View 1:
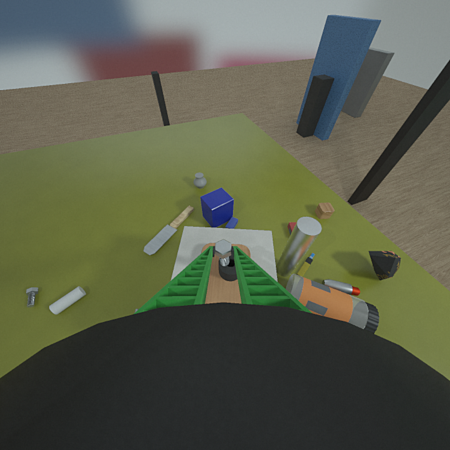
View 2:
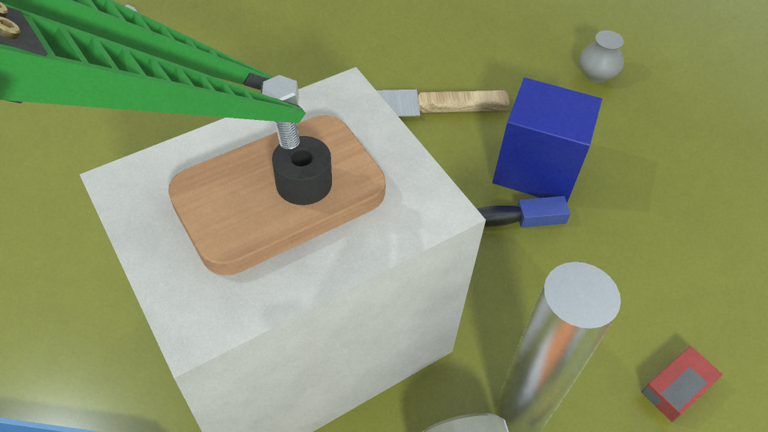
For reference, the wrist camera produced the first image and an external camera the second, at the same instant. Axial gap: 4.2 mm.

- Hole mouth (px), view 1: (230, 262)
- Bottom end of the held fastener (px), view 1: (224, 262)
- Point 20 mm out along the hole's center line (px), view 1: (231, 251)
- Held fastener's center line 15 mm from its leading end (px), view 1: (223, 254)
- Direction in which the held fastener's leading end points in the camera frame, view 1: [0.04, 0.58, 0.81]
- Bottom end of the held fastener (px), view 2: (289, 142)
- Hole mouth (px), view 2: (301, 156)
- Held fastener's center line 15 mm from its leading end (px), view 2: (283, 114)
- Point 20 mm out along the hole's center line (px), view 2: (298, 120)
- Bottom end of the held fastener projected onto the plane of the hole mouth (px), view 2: (290, 149)
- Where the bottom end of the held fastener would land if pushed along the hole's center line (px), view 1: (224, 264)
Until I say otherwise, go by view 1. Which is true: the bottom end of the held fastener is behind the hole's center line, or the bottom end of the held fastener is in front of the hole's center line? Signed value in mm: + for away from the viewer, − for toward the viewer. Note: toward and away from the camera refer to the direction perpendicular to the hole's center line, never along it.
-2
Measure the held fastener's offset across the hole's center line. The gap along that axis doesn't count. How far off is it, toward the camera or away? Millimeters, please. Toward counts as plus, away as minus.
+2 mm
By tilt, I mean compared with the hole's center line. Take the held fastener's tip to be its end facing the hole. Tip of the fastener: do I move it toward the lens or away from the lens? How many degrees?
Toward the lens, 3°
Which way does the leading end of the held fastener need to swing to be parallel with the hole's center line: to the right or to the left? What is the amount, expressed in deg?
3 degrees left
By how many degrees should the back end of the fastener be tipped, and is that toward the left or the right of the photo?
3°, toward the right.
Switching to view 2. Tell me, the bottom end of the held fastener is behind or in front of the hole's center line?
Behind
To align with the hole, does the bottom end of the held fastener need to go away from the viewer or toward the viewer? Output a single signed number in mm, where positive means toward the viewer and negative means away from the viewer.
+4
